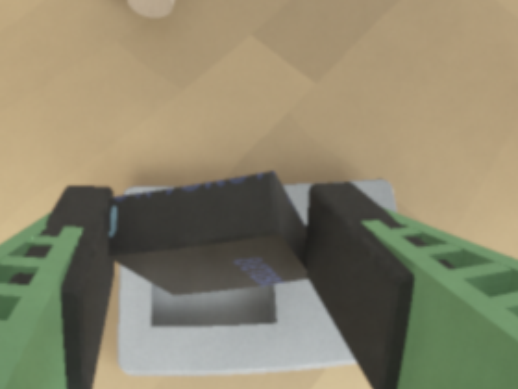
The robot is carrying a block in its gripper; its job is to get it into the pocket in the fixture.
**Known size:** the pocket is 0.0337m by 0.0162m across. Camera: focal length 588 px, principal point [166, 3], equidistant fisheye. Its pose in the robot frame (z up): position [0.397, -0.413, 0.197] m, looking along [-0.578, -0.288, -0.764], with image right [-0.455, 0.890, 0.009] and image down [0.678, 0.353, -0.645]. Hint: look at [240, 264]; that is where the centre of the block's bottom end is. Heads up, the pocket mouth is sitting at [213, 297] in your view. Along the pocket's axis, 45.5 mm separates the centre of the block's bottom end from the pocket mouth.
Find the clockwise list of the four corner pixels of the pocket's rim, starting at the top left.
[151, 270], [273, 267], [277, 323], [150, 327]

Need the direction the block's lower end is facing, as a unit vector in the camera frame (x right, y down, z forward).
[0.37, 0.62, 0.70]

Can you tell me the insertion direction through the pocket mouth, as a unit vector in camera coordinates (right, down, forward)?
[-0.01, 0.65, 0.76]

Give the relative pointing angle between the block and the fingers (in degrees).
44

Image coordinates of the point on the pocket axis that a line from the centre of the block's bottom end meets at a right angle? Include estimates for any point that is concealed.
[232, 252]

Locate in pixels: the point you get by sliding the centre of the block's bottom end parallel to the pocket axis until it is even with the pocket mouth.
[219, 306]

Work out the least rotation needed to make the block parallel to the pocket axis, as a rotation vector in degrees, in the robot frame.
[-20, -9, 0]

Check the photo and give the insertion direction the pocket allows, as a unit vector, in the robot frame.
[0.00, 0.00, -1.00]

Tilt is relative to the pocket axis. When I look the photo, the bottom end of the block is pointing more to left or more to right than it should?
right

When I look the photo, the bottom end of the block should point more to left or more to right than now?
left

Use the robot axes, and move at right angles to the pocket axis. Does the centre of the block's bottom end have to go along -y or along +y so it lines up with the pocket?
-y

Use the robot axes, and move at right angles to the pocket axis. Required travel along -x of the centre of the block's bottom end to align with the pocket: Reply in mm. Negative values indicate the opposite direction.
1.6

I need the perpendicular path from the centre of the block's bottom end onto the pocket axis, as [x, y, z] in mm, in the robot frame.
[-1.6, -2.6, 0.0]

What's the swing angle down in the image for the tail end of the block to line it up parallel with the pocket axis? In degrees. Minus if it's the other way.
1

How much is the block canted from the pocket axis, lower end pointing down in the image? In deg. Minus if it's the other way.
1

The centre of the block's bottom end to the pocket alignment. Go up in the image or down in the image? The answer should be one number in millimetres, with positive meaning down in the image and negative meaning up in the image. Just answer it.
-2.6

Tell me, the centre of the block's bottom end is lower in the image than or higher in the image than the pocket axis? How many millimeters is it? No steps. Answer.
2.6 mm lower
